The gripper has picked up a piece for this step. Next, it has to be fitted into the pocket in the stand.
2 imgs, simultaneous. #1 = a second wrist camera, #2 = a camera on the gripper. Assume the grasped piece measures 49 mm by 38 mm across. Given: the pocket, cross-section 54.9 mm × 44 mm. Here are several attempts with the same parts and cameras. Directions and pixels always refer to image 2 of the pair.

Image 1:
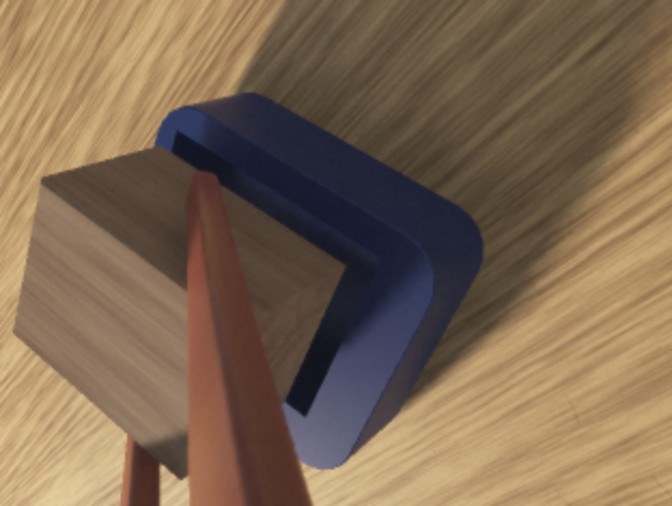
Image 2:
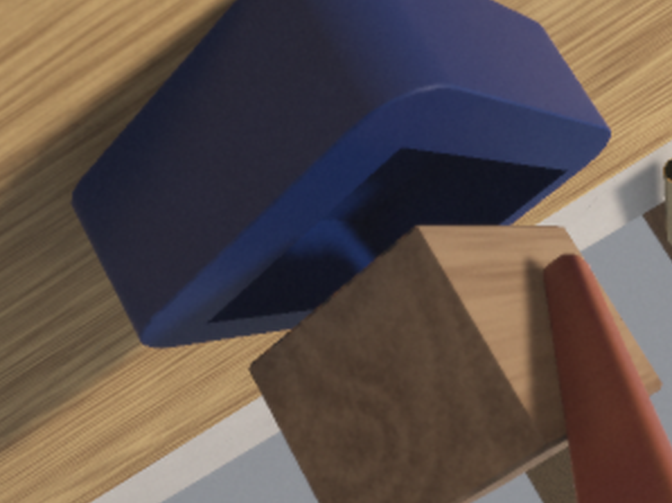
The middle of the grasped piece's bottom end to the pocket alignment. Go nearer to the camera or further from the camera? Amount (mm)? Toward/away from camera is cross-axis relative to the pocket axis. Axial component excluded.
nearer, 1.2 mm

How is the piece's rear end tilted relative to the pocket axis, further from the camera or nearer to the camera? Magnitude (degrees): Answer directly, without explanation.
0.0°

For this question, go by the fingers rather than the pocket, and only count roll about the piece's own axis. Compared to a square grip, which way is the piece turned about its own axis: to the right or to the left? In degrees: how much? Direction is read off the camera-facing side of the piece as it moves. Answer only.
0.0°

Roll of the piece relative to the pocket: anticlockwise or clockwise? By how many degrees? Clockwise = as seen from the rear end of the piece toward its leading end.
0.0°
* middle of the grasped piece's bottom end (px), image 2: (418, 288)
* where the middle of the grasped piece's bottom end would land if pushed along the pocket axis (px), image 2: (394, 247)
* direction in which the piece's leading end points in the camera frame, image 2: [-0.50, -0.84, 0.19]

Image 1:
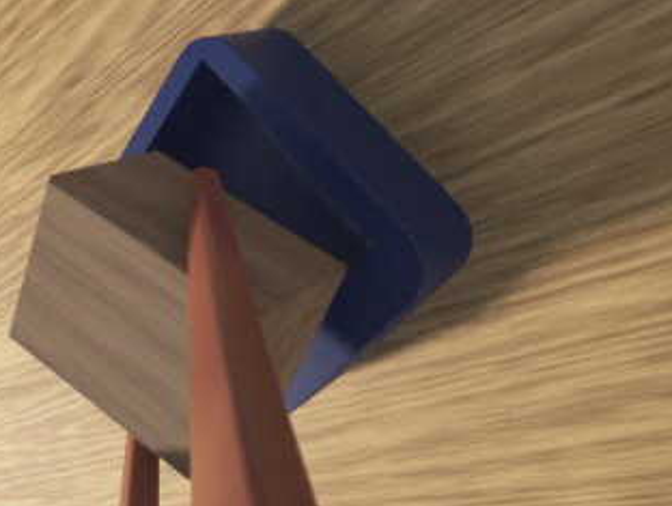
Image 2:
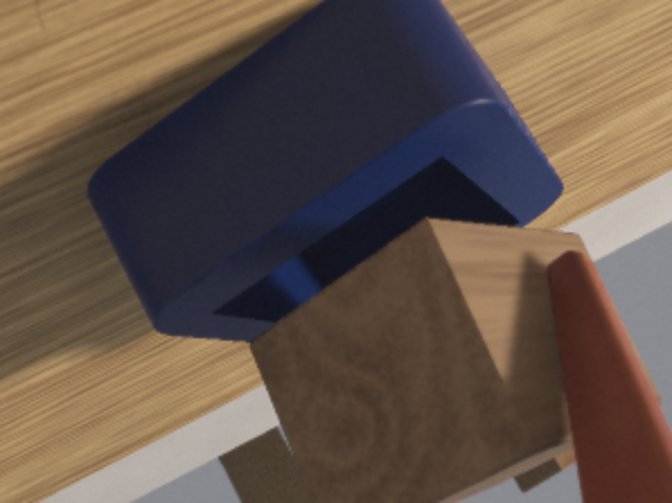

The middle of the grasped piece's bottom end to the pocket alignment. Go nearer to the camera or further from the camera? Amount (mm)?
further, 10.6 mm

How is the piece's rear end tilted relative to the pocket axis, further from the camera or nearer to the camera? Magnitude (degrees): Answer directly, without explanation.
nearer, 0.3°

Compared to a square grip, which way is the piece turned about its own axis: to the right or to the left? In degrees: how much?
right, 0.1°

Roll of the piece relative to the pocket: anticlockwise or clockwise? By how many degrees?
anticlockwise, 17.1°
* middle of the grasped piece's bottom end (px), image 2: (426, 281)
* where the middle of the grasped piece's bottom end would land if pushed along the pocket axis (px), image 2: (398, 233)
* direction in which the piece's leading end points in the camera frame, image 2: [-0.42, -0.89, 0.21]

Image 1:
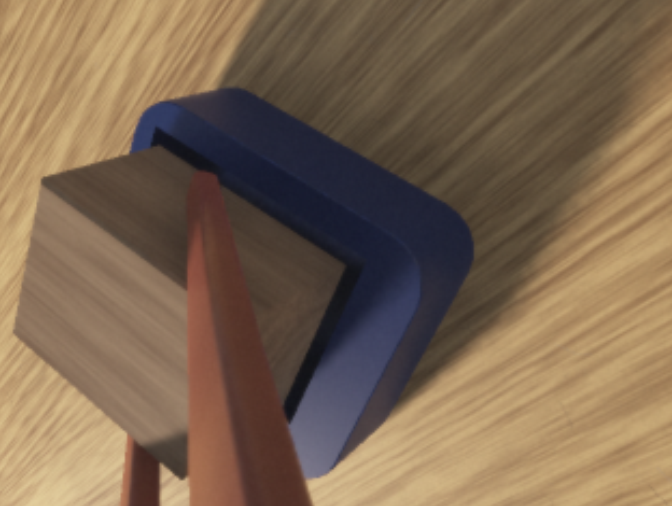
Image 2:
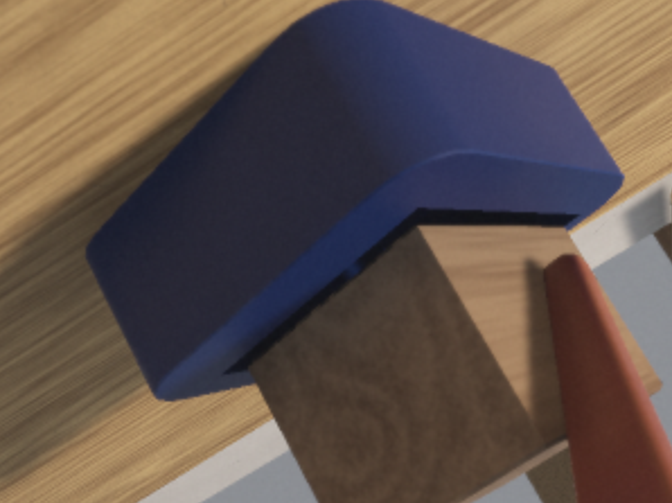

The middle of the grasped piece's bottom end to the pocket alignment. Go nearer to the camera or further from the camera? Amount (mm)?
0.0 mm

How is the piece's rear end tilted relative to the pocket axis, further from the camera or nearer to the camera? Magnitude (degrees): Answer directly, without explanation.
0.0°

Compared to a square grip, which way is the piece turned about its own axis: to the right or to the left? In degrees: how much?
0.0°

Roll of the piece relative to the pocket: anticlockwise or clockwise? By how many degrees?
0.0°
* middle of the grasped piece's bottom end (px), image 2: (418, 287)
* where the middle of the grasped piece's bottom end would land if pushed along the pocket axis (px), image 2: (417, 287)
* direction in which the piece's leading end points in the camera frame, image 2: [-0.50, -0.84, 0.20]

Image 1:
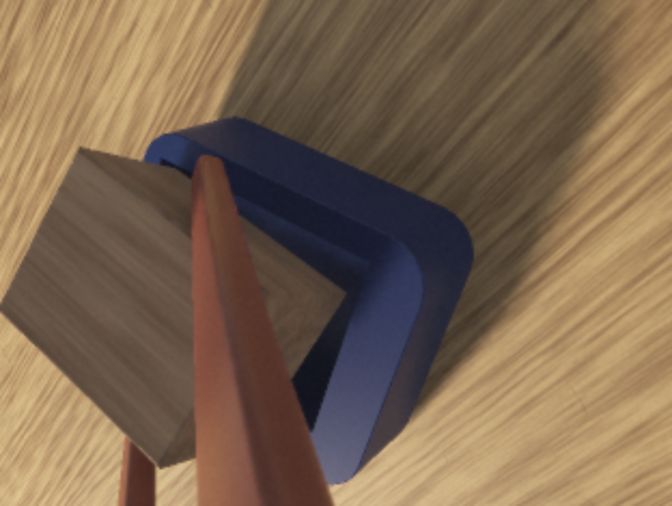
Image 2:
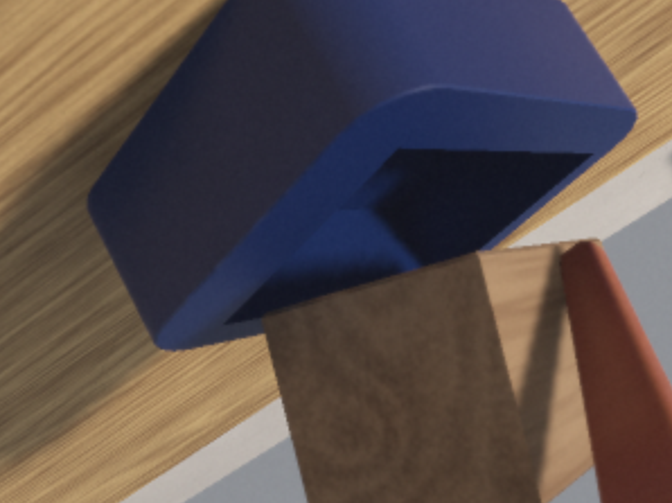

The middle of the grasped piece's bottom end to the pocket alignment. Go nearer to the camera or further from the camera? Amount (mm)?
nearer, 0.7 mm

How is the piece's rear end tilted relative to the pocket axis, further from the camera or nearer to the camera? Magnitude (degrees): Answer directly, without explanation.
further, 11.8°

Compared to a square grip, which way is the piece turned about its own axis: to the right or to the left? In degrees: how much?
right, 1.1°

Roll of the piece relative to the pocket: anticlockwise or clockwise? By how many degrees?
clockwise, 7.6°
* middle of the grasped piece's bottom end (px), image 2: (445, 271)
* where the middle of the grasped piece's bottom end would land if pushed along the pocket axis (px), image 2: (423, 233)
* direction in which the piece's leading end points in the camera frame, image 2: [-0.25, -0.97, 0.00]

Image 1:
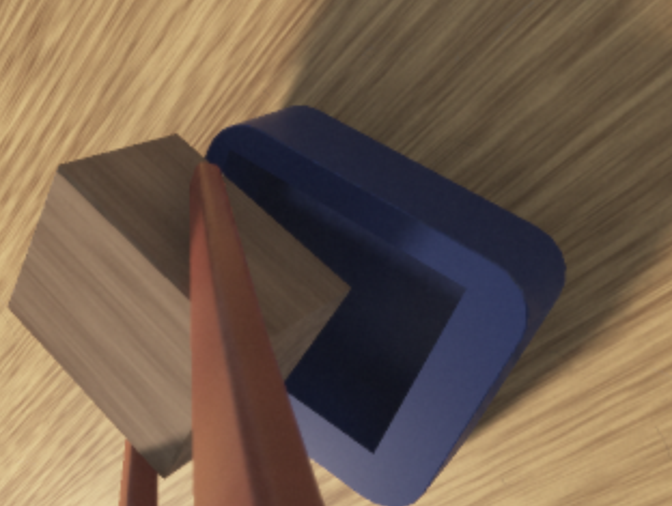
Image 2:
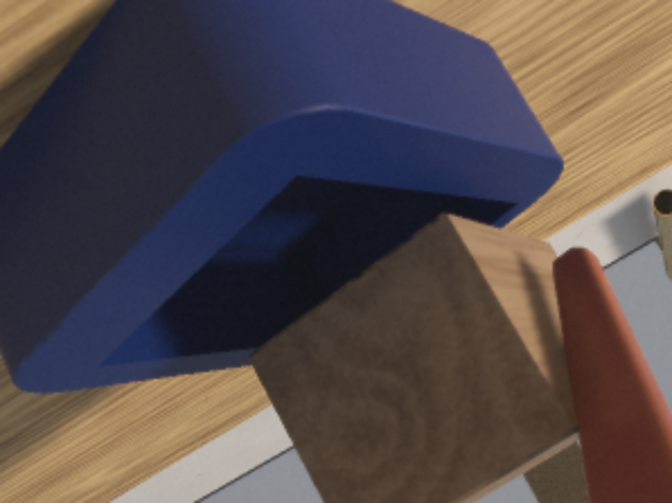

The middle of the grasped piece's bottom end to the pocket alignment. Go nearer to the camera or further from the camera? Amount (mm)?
nearer, 13.5 mm

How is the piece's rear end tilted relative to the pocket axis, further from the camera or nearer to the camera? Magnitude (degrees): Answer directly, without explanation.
further, 1.9°

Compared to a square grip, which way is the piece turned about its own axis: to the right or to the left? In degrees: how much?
right, 9.6°

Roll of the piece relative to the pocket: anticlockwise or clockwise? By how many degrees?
clockwise, 9.6°
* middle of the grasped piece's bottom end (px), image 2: (414, 290)
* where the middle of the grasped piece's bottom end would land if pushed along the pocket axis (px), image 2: (403, 269)
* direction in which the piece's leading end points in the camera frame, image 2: [-0.50, -0.84, 0.20]
